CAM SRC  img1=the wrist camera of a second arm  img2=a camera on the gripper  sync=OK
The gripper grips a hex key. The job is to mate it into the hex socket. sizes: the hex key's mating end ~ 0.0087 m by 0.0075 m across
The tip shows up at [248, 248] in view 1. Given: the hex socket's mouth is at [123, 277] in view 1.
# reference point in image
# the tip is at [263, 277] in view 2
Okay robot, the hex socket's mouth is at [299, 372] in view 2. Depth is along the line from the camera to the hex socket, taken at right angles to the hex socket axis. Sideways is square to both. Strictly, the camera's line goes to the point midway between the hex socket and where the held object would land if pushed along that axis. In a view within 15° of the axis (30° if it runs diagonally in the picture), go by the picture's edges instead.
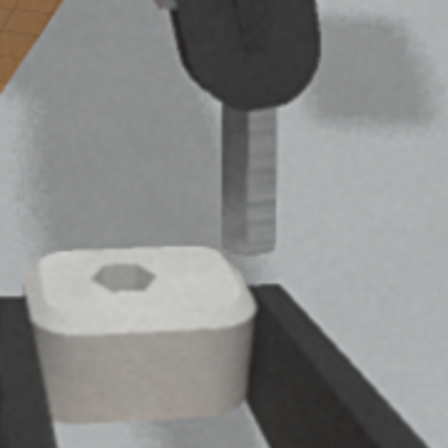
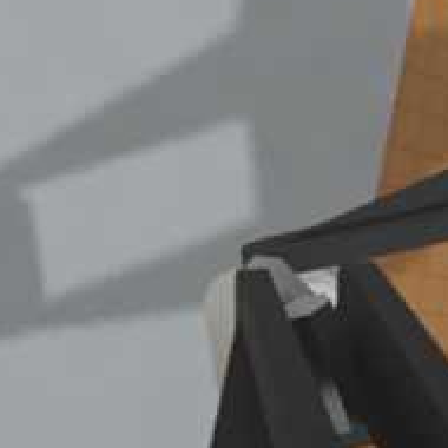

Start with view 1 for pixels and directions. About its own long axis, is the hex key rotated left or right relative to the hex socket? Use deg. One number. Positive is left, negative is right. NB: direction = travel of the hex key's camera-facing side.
-12

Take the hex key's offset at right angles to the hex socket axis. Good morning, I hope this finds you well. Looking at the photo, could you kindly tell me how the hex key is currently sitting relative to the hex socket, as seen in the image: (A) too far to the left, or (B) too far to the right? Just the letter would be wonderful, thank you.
B

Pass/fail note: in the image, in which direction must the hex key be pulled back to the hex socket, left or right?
Left

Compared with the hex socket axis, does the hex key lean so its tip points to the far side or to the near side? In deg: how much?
11° to the near side

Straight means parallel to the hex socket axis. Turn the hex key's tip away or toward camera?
away

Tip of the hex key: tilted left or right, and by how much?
Right by 3°

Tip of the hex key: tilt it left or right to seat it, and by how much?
Left by 3°

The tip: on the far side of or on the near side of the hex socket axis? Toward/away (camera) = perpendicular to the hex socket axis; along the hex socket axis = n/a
Far side

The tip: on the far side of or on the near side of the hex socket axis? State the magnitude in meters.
0.009 m to the far side
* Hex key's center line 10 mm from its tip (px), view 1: [249, 179]
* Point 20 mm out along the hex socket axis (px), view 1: [128, 139]
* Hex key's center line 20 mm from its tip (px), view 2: [286, 304]
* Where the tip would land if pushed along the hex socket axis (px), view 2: [260, 276]
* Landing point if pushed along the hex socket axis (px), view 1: [248, 256]

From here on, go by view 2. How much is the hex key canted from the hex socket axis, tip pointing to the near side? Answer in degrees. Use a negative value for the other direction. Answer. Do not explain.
-9

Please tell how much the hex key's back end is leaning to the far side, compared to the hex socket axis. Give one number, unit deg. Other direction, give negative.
-9

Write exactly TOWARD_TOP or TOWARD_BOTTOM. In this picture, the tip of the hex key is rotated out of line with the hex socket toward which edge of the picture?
TOWARD_TOP
